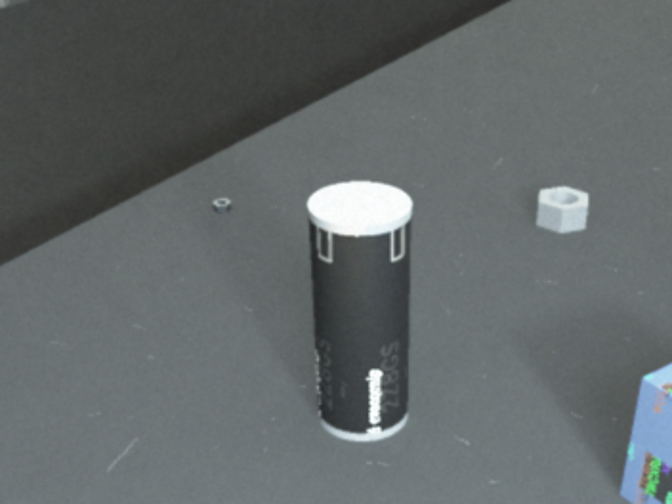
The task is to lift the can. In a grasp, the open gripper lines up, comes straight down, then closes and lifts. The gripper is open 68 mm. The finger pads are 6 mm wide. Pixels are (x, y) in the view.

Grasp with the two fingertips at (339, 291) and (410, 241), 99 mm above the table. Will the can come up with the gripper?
Yes.
